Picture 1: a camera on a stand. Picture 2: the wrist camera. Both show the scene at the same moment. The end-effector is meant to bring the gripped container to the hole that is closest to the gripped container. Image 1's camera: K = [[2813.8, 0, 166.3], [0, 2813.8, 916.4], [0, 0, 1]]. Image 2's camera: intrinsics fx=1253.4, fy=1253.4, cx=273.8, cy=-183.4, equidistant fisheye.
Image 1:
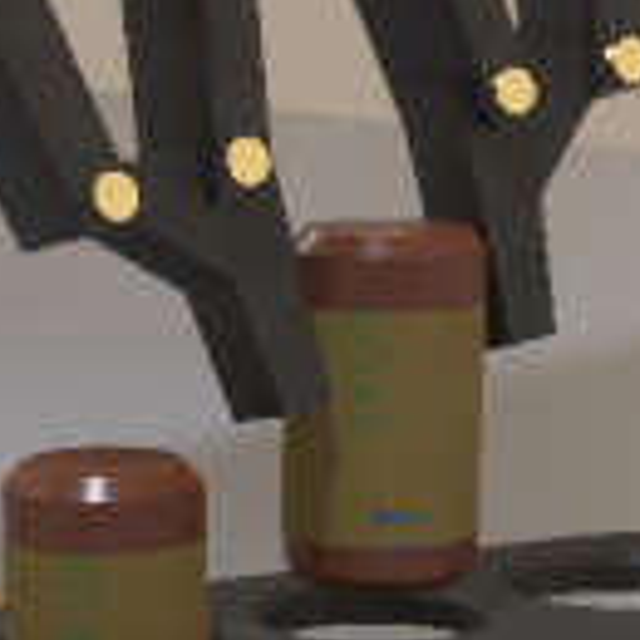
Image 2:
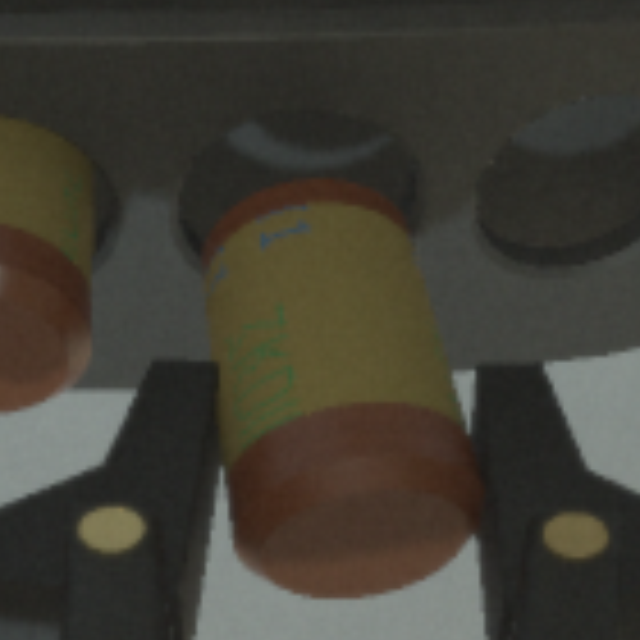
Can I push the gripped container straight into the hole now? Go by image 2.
Yes. It's lined up and straight, so slide it straight in.
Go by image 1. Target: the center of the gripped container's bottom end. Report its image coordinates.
[378, 577]
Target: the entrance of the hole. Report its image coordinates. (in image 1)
[373, 611]
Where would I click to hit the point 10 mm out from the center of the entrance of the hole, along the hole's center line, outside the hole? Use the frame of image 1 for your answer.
[374, 520]
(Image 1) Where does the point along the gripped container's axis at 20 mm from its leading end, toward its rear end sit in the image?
[382, 392]
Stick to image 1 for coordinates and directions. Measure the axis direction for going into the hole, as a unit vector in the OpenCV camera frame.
[0.01, 0.94, 0.34]
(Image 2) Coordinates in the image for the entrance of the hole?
[299, 211]
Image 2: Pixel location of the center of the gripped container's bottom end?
[304, 243]
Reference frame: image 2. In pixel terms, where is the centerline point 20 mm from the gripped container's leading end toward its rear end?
[333, 392]
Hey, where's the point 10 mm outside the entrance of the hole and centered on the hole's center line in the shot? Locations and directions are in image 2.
[311, 278]
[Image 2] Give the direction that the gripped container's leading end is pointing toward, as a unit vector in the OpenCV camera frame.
[-0.11, -0.41, 0.90]
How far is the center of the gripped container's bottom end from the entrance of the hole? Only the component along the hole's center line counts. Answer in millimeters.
4 mm
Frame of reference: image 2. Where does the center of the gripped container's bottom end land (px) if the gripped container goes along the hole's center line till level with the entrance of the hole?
[299, 217]
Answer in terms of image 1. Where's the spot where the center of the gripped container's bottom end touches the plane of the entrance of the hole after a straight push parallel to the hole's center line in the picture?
[378, 613]
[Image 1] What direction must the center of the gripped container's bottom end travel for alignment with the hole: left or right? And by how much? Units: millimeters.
1 mm left
